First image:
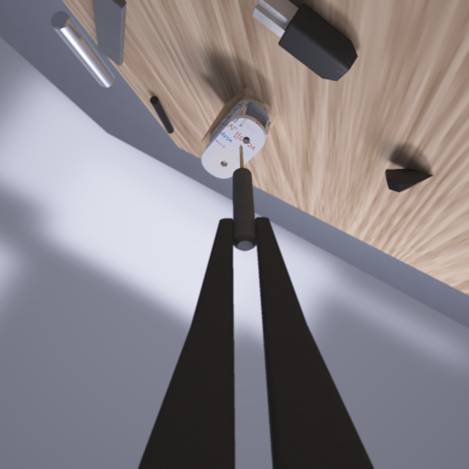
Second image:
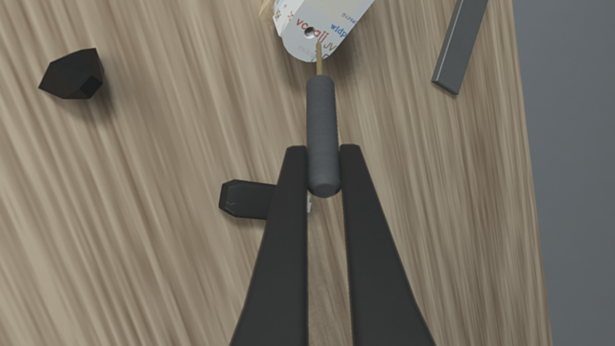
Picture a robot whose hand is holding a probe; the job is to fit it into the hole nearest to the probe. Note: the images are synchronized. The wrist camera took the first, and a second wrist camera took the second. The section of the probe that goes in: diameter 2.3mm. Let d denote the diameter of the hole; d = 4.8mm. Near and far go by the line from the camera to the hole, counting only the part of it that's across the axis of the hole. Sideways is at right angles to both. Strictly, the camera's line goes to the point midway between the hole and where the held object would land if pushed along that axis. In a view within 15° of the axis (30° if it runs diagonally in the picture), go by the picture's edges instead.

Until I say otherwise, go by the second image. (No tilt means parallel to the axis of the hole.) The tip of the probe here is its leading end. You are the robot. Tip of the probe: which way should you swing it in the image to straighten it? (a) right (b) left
b
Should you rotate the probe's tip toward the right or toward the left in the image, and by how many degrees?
Toward the left, 11°
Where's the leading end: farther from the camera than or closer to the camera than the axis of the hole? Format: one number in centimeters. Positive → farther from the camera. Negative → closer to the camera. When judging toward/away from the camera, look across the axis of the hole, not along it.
0.13
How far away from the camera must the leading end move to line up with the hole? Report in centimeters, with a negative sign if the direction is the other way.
-0.13
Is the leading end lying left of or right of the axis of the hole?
Right
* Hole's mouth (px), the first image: (246,140)
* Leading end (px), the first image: (240,144)
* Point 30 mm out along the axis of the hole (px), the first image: (237,167)
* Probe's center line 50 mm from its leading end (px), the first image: (243,195)
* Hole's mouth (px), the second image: (310,32)
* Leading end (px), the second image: (318,40)
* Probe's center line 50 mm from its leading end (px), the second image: (321,115)
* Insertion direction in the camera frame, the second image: [-0.21, -0.69, 0.69]
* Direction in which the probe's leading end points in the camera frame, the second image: [-0.01, -0.72, 0.69]
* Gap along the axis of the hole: 0.64 cm
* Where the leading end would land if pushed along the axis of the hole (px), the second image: (315,33)
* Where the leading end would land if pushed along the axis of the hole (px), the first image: (242,139)
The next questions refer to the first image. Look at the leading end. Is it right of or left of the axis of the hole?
Left
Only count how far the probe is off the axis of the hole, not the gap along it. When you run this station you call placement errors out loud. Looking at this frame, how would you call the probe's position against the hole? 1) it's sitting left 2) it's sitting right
1
